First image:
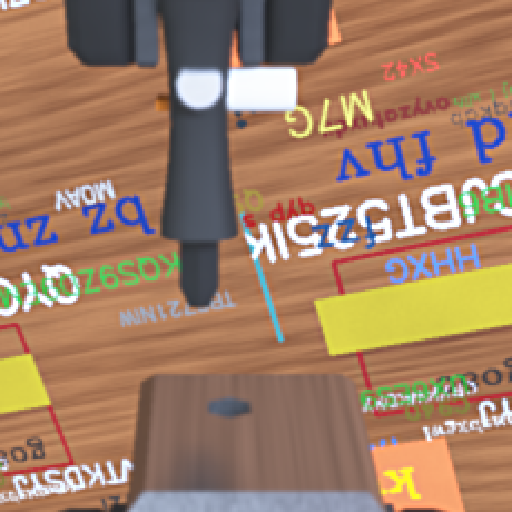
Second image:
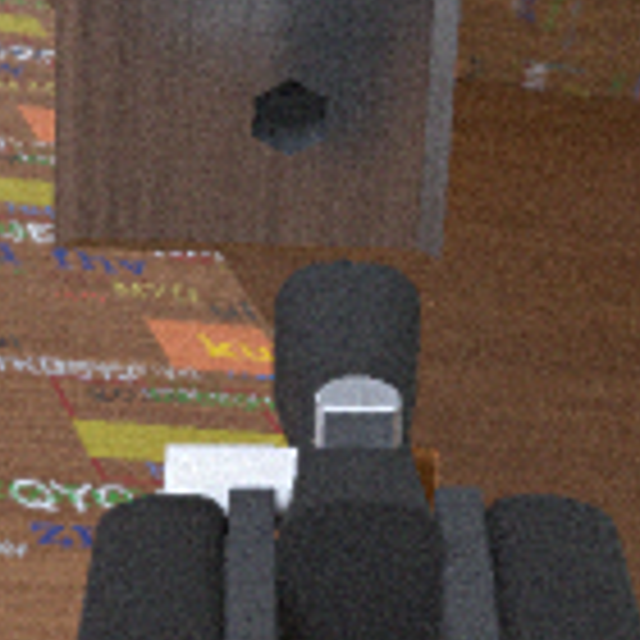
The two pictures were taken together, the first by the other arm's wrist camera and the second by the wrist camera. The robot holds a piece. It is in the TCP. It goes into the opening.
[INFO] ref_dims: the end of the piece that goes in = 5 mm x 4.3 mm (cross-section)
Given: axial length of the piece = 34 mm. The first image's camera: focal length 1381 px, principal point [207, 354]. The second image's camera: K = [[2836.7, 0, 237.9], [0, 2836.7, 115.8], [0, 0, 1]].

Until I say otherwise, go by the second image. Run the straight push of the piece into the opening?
Not yet. Move the piece 2.9 mm left and 6.0 mm toward the camera. Then guide it straight in.
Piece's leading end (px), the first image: [199, 304]
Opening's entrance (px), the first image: [229, 407]
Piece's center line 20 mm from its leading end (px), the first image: [198, 125]
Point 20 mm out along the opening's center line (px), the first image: [230, 232]
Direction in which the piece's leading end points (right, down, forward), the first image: [0.00, 0.92, 0.39]
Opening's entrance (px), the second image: [290, 117]
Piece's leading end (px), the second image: [342, 275]
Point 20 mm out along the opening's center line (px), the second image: [292, 268]
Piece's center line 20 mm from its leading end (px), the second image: [351, 451]
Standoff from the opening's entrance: 9.8 mm
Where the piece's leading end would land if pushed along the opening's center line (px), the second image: [338, 202]
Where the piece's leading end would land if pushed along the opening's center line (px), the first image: [199, 385]
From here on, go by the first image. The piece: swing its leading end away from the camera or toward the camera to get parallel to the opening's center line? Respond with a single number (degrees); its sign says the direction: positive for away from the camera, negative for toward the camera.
0
